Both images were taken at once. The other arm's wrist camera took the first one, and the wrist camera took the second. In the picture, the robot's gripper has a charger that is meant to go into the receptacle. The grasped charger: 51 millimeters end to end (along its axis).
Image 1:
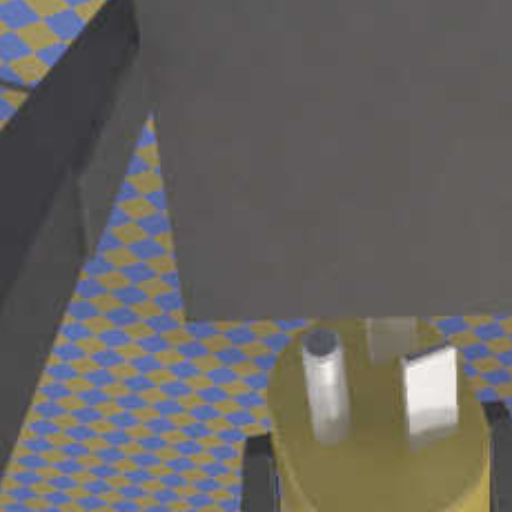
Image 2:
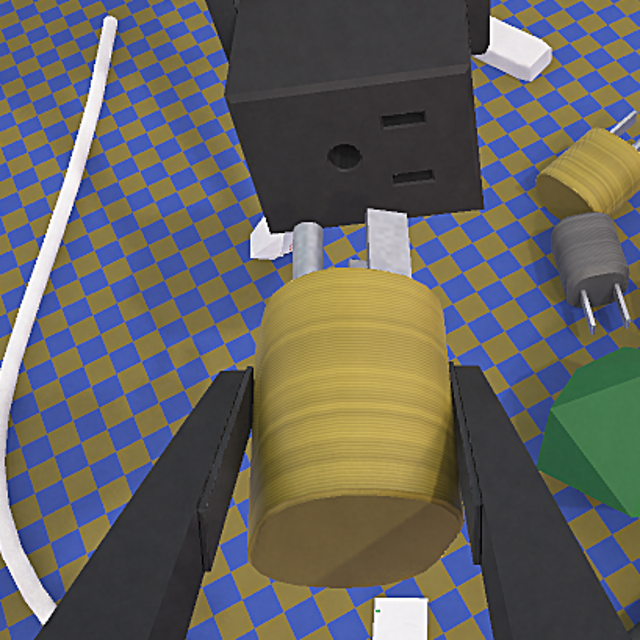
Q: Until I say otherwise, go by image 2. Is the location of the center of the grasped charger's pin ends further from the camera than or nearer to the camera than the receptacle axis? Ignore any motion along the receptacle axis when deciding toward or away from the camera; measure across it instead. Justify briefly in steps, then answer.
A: Image 2: tip at (344, 234), receptacle at (378, 154)
Image 1: tip at (367, 324), receptacle at (411, 214)
Let g be the gap along the axis, d the offset away from image 2's camera, and s the offset to the right in image 2
s ≈ -5.6 mm
In image 2 it looks 12.5 mm out along the axis: 0.63 g + 0.77 d + 0.02 s = 12.5
In image 1 it looks 12.5 mm out along the axis: 0.7 g - 0.71 d - 0.11 s = 12.5
Solving: g = 18.4 mm, d = 1.4 mm
=> Further
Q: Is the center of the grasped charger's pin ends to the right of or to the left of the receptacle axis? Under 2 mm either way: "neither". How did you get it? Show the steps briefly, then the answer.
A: Tip at (344, 234), receptacle at (378, 154)
Gap along the axis ≈ 18.3 mm
Pushed straight in, it lands at (346, 159)
Its miss has a component of 32.4 px to the left
Scale that way ≈ 5.83 px/mm
Offset = 32.4 / 5.83 = 5.6 mm
=> Left
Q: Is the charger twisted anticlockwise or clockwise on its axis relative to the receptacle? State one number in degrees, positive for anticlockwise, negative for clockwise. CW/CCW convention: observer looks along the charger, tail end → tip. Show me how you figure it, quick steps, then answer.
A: Across its tip, its midline runs from (293, 227) to (394, 240)
Matched to the receptacle, that would run from (294, 240) to (395, 227)
So it's rolled about 22° clockwise
=> -22
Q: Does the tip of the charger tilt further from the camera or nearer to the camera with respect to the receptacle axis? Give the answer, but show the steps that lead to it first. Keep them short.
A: Tip at (344, 234)
50 mm back along its center line: (352, 535)
If it were straight, that would be at (339, 518)
The difference has a component of 19.6 px further from the camera
At about 3.87 px/mm, that's 19.6 / 3.87 = 5.1 mm
Its tail end leans asin(5.1 / 50) = 6° that way, so its tip points nearer to the camera
=> Nearer
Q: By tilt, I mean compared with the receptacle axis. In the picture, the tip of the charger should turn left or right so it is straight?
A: right
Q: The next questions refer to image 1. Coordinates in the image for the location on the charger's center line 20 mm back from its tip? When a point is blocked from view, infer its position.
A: (376, 416)
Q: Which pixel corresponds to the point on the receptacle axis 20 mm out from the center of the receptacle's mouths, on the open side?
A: (415, 335)
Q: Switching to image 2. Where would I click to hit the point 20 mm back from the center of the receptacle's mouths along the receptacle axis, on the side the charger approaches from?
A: (380, 235)
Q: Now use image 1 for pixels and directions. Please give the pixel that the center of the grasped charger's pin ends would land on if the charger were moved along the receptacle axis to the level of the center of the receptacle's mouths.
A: (361, 213)
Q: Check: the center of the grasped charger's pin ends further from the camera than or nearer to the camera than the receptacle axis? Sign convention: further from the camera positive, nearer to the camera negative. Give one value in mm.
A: 0.6
